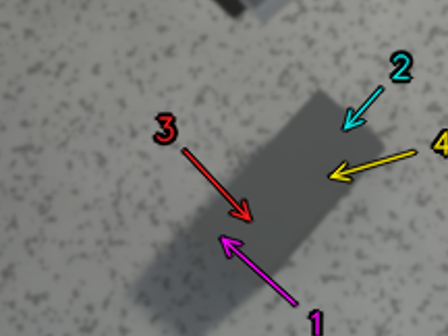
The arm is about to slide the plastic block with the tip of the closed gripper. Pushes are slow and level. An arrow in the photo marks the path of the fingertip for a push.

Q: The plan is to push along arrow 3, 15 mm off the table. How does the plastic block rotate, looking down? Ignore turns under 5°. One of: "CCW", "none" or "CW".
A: CCW
